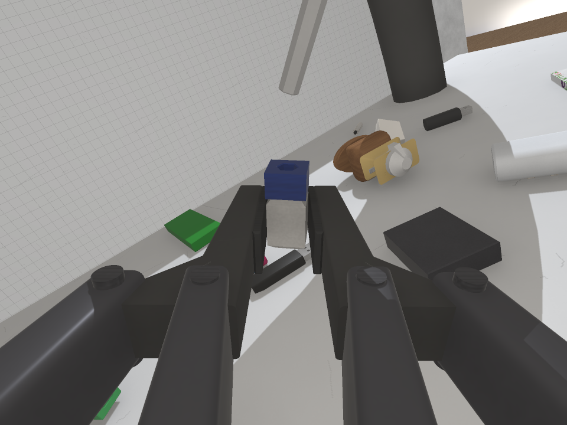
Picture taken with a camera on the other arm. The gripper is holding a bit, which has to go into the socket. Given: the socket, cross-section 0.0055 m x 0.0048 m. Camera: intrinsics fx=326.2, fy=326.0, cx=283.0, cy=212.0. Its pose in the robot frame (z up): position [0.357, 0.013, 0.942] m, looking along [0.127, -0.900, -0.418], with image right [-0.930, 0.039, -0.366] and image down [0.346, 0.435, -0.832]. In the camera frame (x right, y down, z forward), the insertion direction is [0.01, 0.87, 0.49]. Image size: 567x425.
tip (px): (288, 92)
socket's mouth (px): (287, 166)
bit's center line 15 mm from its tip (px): (307, 26)
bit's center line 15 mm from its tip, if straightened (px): (287, 22)
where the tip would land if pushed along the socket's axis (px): (288, 159)
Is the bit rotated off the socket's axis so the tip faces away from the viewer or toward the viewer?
away
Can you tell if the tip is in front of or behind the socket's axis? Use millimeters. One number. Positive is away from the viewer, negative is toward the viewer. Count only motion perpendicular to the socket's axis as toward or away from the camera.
6
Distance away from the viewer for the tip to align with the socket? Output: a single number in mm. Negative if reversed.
-6
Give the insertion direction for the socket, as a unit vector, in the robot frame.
[0.35, -0.06, -0.93]
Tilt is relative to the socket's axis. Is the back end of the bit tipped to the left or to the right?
right
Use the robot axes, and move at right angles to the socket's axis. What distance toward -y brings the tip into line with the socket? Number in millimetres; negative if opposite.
-6
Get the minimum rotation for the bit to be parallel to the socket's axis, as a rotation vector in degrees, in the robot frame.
[4, 17, 0]
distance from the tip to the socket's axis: 6 mm
